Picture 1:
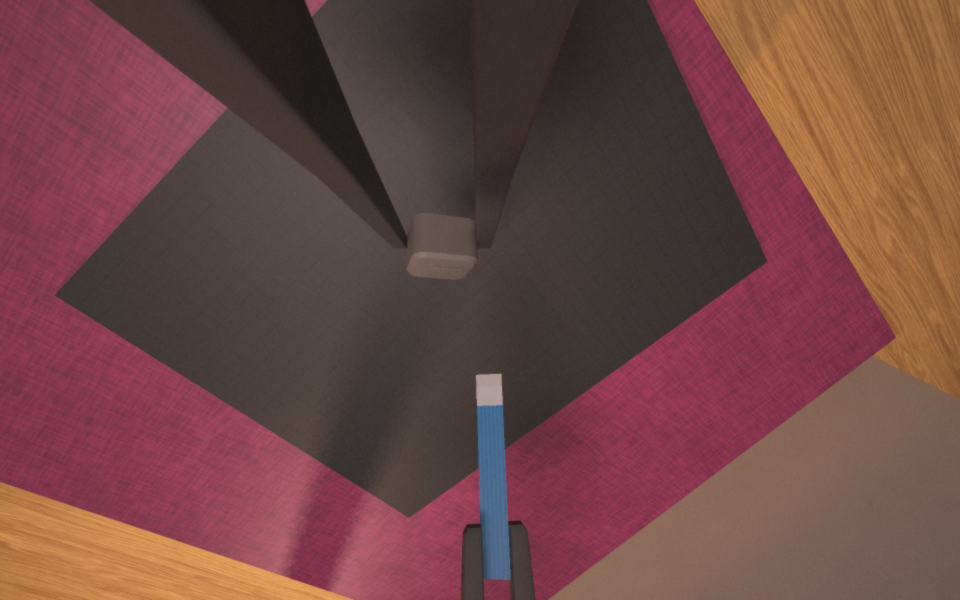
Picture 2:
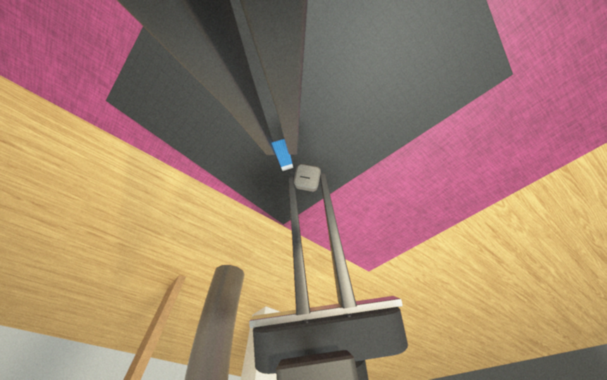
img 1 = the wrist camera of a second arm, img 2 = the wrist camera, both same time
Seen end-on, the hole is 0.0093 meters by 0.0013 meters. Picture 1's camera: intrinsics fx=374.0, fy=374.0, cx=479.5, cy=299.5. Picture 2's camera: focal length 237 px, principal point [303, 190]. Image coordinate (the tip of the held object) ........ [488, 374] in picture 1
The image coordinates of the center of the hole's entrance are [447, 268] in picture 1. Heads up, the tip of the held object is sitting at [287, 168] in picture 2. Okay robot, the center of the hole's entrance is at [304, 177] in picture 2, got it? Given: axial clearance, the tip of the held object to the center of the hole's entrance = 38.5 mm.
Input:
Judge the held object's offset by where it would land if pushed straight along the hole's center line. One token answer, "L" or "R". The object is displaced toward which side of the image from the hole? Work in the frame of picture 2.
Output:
L
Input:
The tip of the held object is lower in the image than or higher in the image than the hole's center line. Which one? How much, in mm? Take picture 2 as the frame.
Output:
2.3 mm lower
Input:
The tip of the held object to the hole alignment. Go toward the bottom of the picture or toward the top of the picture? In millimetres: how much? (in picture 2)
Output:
2.3 mm up
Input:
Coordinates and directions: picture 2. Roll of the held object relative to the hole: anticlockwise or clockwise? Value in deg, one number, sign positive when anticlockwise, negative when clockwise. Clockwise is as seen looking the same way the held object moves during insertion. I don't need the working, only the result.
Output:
29
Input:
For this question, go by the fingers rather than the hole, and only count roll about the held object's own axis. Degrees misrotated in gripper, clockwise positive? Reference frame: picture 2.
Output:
-17°
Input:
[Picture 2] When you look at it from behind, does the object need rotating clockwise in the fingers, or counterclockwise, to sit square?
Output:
clockwise
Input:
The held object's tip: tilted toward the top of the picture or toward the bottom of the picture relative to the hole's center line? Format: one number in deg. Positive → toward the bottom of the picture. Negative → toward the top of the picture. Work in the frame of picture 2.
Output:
0
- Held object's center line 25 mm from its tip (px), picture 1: [491, 454]
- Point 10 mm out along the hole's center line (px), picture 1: [447, 294]
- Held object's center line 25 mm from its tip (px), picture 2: [284, 159]
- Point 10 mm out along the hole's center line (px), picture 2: [304, 174]
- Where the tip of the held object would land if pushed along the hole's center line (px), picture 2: [290, 179]
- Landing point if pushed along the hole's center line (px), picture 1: [484, 266]
